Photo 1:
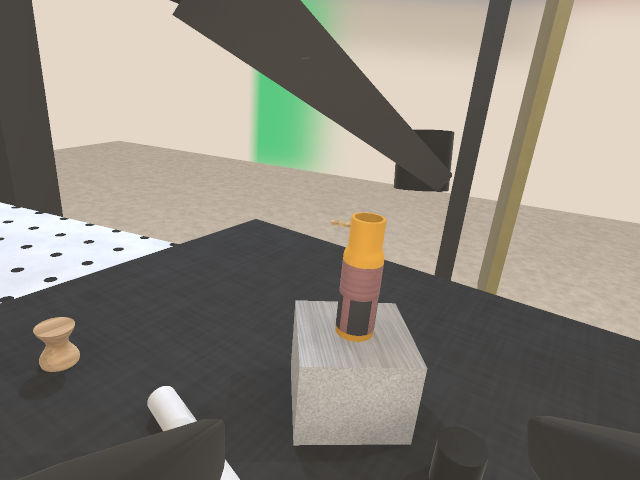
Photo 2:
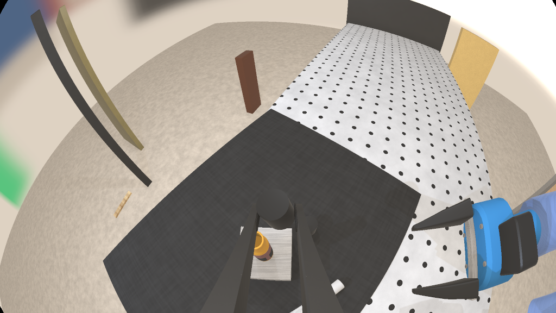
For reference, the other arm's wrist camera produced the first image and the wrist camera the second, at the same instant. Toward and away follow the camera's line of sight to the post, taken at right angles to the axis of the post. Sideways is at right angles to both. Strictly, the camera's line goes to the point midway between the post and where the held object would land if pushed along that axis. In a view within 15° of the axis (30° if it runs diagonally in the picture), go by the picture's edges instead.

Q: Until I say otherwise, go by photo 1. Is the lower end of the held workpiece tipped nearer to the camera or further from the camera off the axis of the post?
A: nearer
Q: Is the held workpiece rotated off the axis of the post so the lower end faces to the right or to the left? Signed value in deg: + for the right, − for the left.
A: 4
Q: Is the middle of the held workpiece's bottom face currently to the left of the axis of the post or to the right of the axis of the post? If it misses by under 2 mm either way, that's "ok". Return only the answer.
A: right
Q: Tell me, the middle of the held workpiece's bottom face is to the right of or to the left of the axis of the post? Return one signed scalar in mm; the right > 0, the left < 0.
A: 22.5
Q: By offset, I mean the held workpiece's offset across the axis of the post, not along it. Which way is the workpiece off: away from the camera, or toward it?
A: toward
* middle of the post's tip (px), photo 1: (369, 217)
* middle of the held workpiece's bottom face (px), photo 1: (420, 189)
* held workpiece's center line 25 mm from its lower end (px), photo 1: (425, 132)
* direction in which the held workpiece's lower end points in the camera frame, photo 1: [-0.04, 0.98, 0.19]
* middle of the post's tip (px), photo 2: (253, 239)
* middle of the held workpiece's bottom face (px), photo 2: (280, 215)
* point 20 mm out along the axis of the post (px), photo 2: (249, 234)
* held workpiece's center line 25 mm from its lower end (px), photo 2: (272, 204)
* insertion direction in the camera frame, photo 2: [0.06, 0.60, 0.80]
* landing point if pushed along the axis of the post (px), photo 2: (282, 224)
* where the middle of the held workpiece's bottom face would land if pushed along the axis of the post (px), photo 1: (412, 236)
